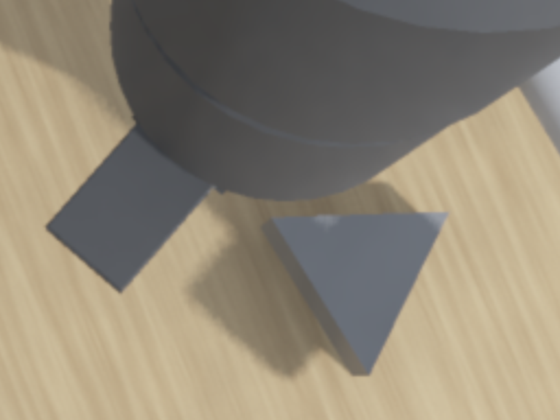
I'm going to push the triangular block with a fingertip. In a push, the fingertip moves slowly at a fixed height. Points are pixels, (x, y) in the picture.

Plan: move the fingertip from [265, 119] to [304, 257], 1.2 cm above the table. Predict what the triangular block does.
It slides, and turns counterclockwise by about 30° (seen from above).

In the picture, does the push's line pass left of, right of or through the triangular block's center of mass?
Left of it

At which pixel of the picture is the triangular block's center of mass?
[354, 271]

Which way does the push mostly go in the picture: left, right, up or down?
down
